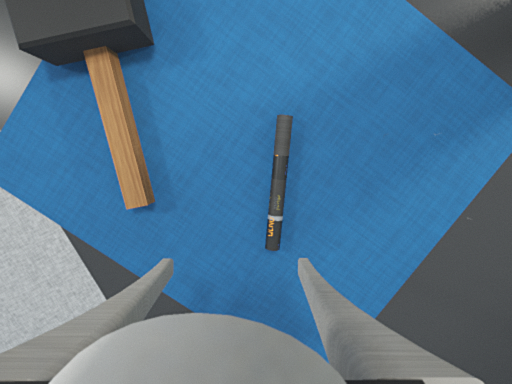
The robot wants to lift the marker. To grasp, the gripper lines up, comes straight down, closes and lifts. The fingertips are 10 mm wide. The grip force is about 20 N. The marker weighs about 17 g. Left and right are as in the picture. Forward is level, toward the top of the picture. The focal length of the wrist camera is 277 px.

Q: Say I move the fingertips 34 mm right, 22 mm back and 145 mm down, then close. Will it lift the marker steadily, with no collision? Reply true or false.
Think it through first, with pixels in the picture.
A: Open fingertips: [244, 231] and [307, 231]
Their height above the table: 7 mm
Way in: clear.
The fingers overlap it by 9 mm from their tips.
Width at the pads: 15 mm
Once gripped, the pads press on it head-on.
Weight: about 17 g
Center of mass: [278, 183], 52 mm horizontally from the middle of where it's gripped
The pads can hold that.
Answer: true

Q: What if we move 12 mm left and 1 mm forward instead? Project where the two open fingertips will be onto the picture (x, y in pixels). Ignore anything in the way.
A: [152, 263] and [276, 263]

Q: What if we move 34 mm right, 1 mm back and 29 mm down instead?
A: [239, 249] and [343, 249]

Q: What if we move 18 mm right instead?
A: [206, 266] and [330, 265]

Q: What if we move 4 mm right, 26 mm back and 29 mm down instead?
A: [193, 285] and [296, 285]

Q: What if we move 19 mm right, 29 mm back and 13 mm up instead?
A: [204, 329] and [336, 328]

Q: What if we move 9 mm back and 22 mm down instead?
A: [184, 266] and [292, 265]

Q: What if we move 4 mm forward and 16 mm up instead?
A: [163, 272] and [303, 272]

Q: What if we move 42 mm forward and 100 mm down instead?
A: [204, 175] and [281, 175]
